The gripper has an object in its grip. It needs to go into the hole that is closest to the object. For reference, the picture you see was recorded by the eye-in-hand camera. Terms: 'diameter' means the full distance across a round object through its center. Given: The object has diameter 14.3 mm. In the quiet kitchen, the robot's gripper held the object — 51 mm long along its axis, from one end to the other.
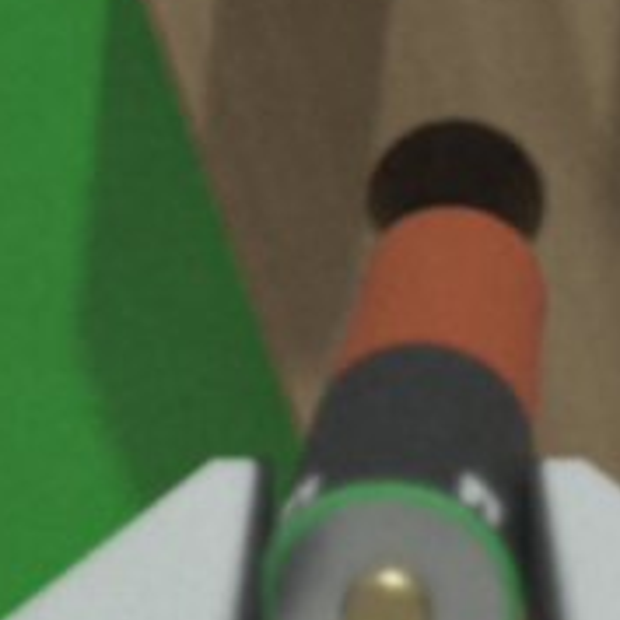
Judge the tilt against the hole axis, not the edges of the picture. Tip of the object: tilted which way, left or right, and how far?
4° to the right
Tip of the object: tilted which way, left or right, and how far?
4° to the right
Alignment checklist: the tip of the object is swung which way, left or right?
right
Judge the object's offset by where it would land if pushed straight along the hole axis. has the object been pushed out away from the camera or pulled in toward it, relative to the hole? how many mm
pulled in toward the camera, 0.8 mm
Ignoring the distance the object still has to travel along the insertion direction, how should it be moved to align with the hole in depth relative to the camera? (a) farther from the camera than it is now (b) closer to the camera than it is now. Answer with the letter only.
a
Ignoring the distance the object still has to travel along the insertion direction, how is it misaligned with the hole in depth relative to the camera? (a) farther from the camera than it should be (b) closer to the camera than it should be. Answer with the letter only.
b
